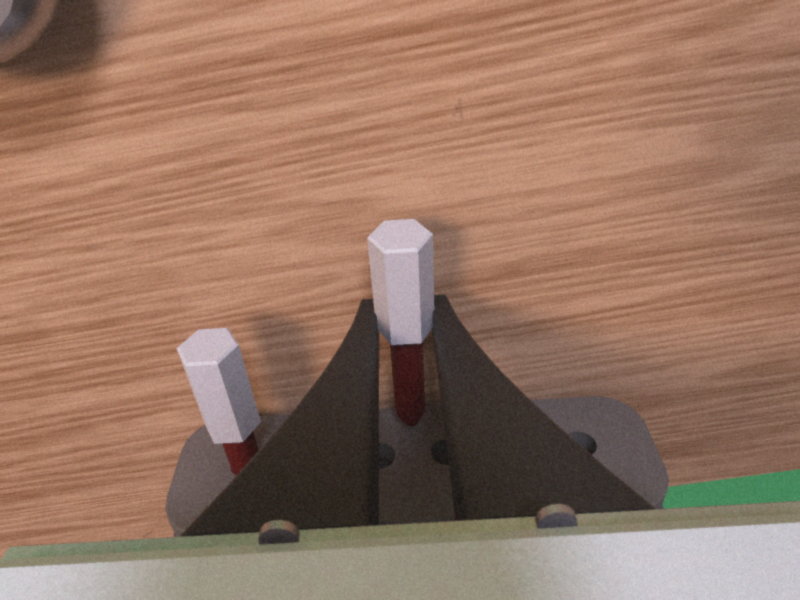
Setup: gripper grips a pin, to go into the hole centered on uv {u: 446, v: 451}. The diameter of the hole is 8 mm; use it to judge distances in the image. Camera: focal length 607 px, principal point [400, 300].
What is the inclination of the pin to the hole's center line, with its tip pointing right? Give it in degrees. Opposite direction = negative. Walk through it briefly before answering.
Tip at [410, 420]
50 mm back along its center line: [401, 266]
If it were straight, that would be at [401, 261]
The difference has a component of 0.5 px right
At about 4.79 px/mm, that's 0.5 / 4.79 = 0.1 mm
Its rear end leans asin(0.1 / 50) = 0° that way
=> 0
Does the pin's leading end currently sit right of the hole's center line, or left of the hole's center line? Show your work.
Tip at [410, 420], hole at [446, 451]
Gap along the axis ≈ 2.0 mm
Pushed straight in, it lands at [411, 425]
Its miss has a component of 34.3 px left
Scale that way ≈ 3.9 px/mm
Offset = 34.3 / 3.9 = 8.8 mm
=> Left
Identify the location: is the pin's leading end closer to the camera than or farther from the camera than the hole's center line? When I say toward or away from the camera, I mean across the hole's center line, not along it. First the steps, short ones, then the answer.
Tip at [410, 420], hole at [446, 451]
Gap along the axis ≈ 2.0 mm
Pushed straight in, it lands at [411, 425]
Its miss has a component of 27.4 px farther from the camera
Scale that way ≈ 3.1 px/mm
Offset = 27.4 / 3.1 = 8.8 mm
=> Farther
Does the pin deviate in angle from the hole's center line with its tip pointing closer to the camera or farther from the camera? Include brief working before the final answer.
Tip at [410, 420]
50 mm back along its center line: [401, 266]
If it were straight, that would be at [401, 261]
The difference has a component of 5.1 px closer to the camera
At about 2.72 px/mm, that's 5.1 / 2.72 = 1.9 mm
Its rear end leans asin(1.9 / 50) = 2° that way, so its tip points farther from the camera
=> Farther
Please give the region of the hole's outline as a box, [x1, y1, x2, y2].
[430, 439, 462, 464]
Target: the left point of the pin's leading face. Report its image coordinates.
[403, 420]
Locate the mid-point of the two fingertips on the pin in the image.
[404, 310]
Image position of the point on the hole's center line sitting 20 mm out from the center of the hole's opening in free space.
[446, 396]
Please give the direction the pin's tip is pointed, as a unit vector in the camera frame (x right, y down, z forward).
[0.05, 0.76, 0.64]
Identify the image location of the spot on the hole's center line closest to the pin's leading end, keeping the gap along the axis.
[446, 446]
